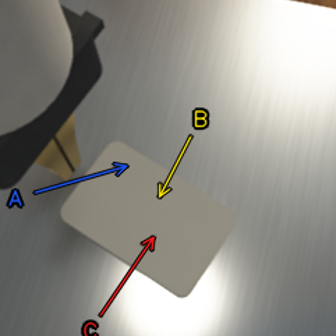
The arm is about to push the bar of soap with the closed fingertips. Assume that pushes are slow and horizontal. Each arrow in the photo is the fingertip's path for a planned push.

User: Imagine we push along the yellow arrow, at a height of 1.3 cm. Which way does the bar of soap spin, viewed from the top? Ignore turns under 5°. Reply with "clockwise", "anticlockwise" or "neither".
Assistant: neither
